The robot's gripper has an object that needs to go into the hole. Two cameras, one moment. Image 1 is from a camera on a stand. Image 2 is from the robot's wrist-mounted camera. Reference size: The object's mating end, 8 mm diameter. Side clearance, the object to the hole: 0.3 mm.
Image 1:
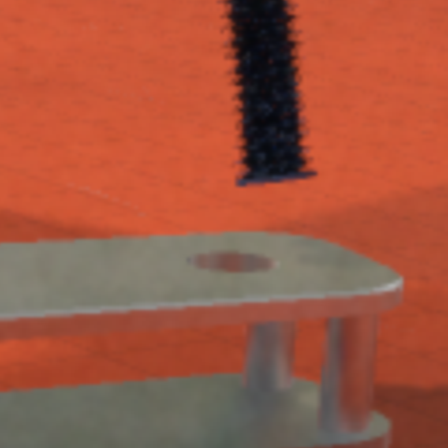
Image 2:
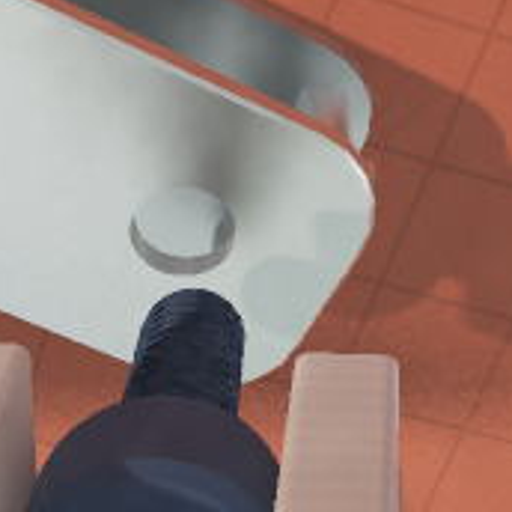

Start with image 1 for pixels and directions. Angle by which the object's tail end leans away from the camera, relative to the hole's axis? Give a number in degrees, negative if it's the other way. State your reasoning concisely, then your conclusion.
If it were straight, the object would be seen about 79° from end-on
It's seen about 88° from end-on
Its tail end leans 88 - 79 = 9° farther from the camera, so its leading end points closer to the camera
Answer: 9
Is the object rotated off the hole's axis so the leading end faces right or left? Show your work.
Leading end at (276, 181)
10 mm back along its center line: (266, 77)
If it were straight, that would be at (285, 78)
The difference has a component of 18.7 px left
At about 10.73 px/mm, that's 18.7 / 10.73 = 1.7 mm
Its tail end leans asin(1.7 / 10) = 10° that way, so its leading end points right
Answer: right
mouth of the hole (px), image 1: (232, 262)
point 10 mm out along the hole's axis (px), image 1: (240, 159)
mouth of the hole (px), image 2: (182, 232)
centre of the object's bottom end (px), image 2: (193, 335)
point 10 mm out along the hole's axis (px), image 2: (166, 318)
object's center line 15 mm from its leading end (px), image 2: (171, 455)
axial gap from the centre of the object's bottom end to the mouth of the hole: 8.2 mm
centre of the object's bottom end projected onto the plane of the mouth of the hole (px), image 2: (204, 263)
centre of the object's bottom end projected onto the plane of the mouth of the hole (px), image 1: (269, 264)
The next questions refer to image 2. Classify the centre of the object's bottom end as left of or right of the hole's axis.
right
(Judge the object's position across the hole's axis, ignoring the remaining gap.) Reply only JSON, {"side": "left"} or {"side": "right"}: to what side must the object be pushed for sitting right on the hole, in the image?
{"side": "left"}
